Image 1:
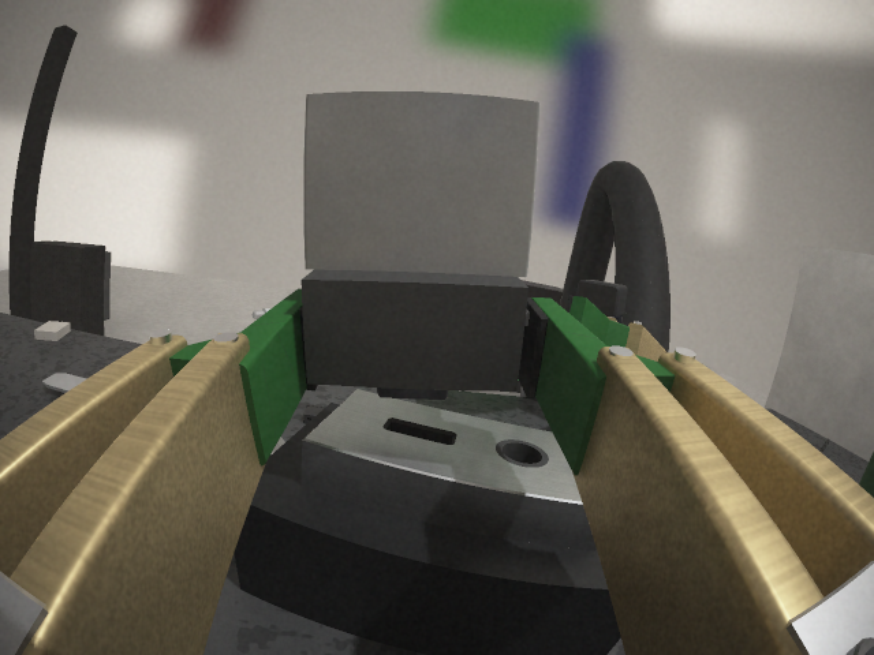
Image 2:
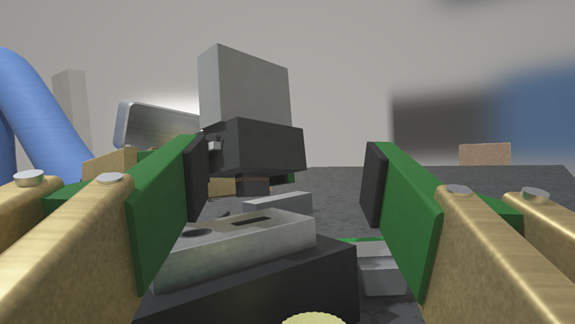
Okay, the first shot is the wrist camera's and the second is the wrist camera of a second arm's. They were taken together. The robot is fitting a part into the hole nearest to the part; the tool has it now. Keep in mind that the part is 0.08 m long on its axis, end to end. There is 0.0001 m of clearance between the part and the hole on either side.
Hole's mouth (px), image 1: [420, 431]
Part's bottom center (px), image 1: [412, 392]
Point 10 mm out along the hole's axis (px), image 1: [425, 402]
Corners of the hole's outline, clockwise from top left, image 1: [391, 418], [454, 433], [451, 444], [385, 428]
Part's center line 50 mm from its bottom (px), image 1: [418, 217]
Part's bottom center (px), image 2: [253, 196]
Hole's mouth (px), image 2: [251, 220]
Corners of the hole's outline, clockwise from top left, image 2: [231, 223], [263, 216], [270, 218], [237, 225]
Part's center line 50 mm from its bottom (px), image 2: [248, 111]
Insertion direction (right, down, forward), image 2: [0.06, 1.00, 0.07]
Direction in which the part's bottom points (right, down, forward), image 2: [0.08, 0.99, -0.13]
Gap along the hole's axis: 13.0 mm
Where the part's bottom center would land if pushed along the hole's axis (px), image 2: [255, 218]
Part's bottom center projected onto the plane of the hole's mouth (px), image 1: [405, 431]
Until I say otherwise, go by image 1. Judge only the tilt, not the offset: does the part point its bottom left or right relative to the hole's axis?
Right
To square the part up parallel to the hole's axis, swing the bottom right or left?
Left
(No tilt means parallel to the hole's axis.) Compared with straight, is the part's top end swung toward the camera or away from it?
The top end is swung toward the camera.
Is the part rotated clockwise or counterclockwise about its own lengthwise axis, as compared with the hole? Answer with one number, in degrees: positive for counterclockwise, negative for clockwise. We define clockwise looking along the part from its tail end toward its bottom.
11
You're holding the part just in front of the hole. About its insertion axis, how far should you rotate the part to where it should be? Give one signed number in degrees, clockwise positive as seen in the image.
+11°
